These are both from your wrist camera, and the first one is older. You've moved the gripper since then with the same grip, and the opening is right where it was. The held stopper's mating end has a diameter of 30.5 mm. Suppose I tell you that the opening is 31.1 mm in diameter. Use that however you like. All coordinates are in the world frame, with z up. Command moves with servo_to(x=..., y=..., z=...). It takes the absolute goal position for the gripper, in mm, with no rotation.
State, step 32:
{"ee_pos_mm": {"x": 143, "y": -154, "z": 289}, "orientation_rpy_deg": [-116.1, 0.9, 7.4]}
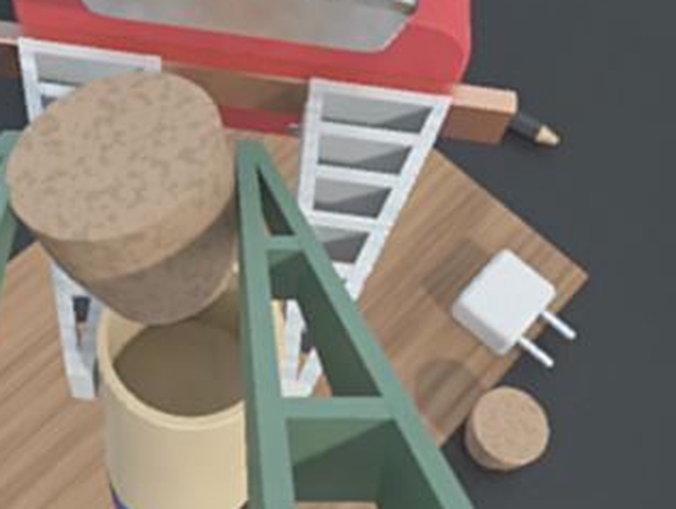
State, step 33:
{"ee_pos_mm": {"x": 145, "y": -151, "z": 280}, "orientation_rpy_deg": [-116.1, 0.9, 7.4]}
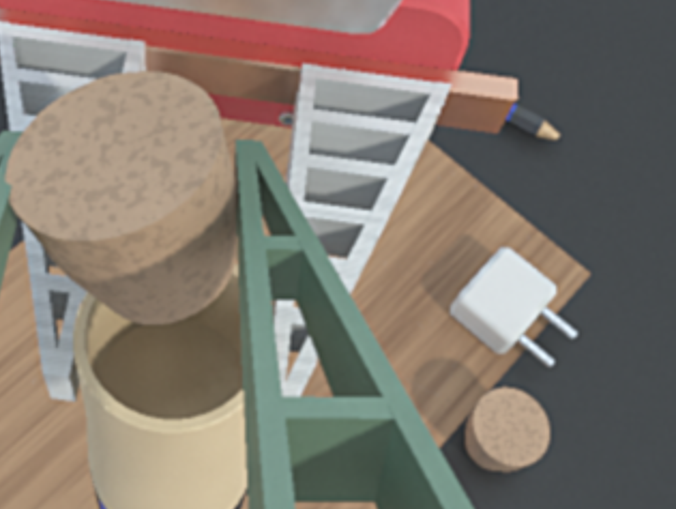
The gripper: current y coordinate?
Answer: -151
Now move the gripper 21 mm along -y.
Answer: servo_to(x=145, y=-172, z=280)
